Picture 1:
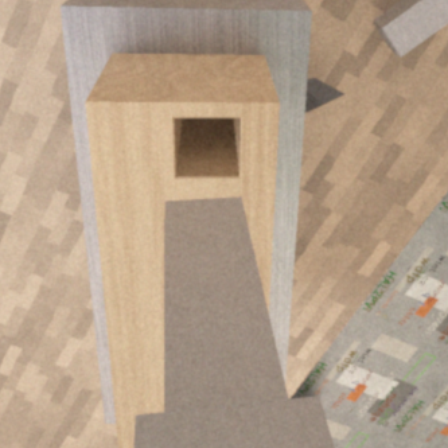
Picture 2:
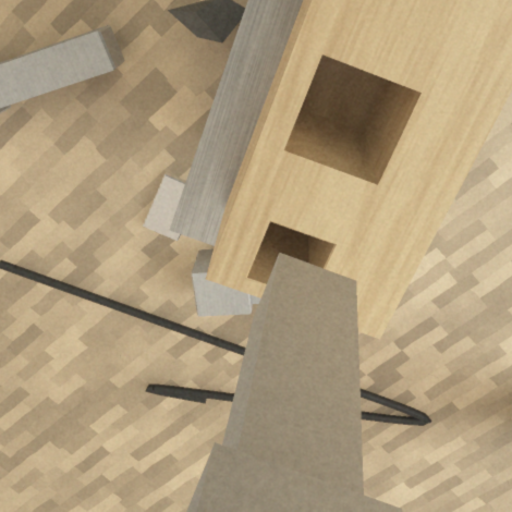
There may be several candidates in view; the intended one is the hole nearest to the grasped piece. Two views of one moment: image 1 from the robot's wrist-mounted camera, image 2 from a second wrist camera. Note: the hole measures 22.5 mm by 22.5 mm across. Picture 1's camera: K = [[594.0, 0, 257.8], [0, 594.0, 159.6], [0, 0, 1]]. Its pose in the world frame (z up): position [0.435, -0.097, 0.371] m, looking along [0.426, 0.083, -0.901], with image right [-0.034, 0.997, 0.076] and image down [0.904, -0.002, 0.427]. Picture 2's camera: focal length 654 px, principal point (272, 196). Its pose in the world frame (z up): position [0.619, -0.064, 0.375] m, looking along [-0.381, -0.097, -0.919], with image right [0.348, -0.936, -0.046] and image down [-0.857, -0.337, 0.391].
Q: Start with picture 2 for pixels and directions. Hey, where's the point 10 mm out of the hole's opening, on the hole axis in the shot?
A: (289, 277)
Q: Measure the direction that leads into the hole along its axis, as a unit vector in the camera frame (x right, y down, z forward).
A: [0.05, -0.39, 0.92]
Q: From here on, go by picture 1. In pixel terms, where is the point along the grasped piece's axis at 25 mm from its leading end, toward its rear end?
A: (209, 281)
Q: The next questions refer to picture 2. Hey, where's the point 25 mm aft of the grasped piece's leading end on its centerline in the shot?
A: (297, 350)
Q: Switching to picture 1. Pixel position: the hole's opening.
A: (207, 148)
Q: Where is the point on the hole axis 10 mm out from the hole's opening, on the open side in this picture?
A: (207, 161)
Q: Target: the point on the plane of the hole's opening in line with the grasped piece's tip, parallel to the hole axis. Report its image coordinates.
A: (204, 174)
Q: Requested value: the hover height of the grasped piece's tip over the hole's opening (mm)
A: 36.2
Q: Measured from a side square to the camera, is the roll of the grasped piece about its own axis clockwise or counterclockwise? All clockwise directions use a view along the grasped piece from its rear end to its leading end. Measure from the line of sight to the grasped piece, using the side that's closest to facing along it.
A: Clockwise
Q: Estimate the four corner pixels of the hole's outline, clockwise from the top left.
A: (173, 118), (241, 118), (239, 177), (175, 177)
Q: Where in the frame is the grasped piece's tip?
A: (204, 229)
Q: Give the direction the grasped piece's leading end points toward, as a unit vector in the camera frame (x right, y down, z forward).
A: [-0.14, -0.43, 0.89]
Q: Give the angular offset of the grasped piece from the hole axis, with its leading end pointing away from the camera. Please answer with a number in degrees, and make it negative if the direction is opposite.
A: 0
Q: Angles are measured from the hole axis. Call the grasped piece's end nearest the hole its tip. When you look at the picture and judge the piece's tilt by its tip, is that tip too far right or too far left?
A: The tip is too far left.
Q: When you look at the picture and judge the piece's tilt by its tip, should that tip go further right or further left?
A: The tip should go further right.
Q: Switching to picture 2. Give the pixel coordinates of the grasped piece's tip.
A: (303, 297)
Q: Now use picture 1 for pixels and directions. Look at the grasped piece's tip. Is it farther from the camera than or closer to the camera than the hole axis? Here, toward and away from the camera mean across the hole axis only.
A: Farther
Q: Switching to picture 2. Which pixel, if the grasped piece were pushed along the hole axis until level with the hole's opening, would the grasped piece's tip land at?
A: (304, 238)
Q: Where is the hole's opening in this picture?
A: (290, 261)
